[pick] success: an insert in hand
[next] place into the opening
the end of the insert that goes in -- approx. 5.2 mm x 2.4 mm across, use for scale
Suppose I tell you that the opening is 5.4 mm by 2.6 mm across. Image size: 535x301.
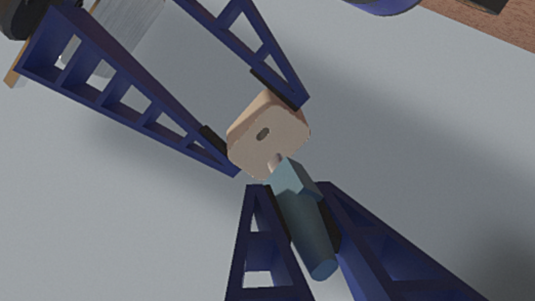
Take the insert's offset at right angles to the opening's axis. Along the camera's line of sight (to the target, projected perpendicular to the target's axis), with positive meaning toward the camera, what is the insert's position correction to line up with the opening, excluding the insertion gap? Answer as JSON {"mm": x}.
{"mm": -2.8}

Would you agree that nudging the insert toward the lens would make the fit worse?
Yes

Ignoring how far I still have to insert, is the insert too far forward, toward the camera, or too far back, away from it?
It's too far forward.

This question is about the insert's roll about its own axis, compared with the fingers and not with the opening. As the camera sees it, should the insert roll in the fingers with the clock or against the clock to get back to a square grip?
against the clock

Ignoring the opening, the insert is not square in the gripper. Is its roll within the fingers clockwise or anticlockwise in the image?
Clockwise

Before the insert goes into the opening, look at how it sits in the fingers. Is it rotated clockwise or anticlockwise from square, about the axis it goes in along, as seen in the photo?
It's rotated clockwise from square.

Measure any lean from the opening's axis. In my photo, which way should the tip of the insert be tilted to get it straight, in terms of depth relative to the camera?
Away from the camera

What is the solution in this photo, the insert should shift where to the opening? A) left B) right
A

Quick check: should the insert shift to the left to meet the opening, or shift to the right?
It should shift to the left.

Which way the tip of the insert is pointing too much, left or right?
It points too much to the left.
